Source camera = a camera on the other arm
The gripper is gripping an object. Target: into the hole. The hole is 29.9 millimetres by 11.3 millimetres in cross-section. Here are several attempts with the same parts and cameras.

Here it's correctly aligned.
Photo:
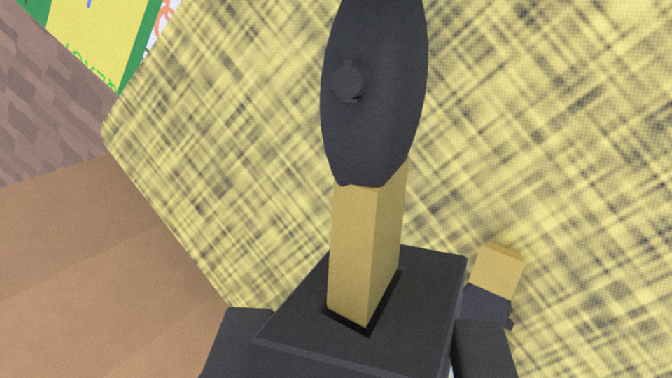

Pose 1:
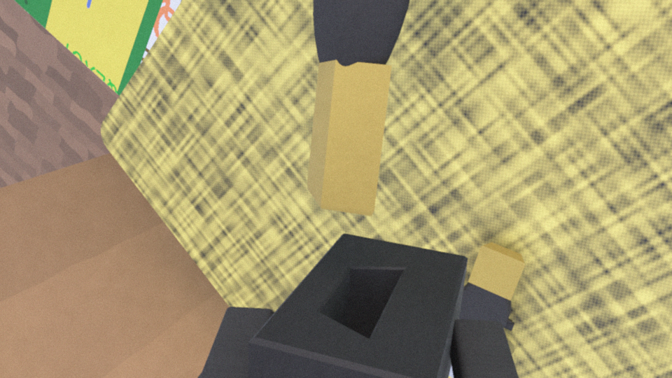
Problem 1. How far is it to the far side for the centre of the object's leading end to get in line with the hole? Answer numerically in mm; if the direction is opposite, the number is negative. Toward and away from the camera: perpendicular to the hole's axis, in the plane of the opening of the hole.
-1.8

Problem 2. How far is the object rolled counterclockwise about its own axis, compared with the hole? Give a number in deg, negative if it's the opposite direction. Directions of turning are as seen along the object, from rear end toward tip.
29

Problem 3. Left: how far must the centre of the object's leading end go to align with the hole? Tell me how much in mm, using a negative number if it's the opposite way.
-6.8

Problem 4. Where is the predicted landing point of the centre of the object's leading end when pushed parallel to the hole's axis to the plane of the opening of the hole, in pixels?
(329, 285)

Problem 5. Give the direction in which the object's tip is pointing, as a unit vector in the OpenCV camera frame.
[-0.11, 0.98, 0.17]

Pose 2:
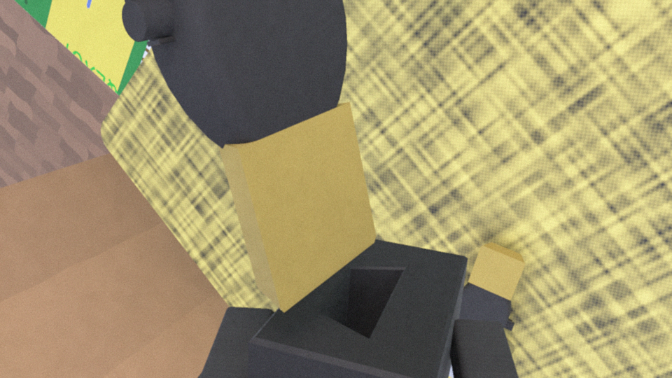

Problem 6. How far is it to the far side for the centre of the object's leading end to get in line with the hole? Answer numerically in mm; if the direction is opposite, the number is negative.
15.0

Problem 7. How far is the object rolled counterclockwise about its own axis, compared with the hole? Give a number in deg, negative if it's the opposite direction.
-19

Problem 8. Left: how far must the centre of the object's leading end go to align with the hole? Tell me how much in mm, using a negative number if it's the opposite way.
-9.3

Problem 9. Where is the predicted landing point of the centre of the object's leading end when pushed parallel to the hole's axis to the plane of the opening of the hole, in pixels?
(311, 329)

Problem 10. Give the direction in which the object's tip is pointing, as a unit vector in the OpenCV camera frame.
[0.20, 0.93, 0.30]

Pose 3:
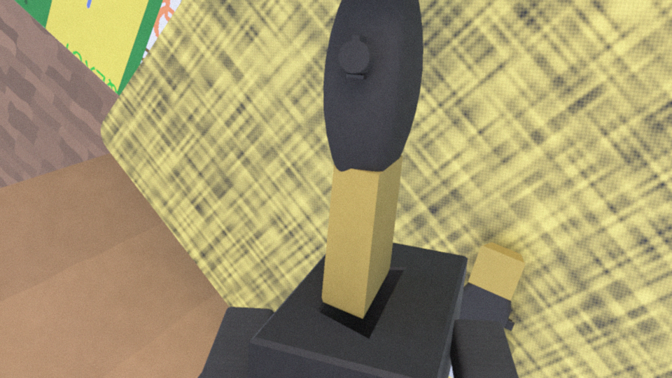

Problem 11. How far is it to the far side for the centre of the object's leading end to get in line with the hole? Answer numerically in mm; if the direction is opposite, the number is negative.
1.8

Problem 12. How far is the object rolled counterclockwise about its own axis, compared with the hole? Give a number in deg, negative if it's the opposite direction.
3

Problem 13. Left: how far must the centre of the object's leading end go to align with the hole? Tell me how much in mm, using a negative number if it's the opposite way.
-1.3

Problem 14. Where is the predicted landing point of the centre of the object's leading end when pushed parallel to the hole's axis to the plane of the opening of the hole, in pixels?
(355, 296)

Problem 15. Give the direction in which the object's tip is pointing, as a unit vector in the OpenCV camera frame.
[-0.09, 0.97, 0.21]
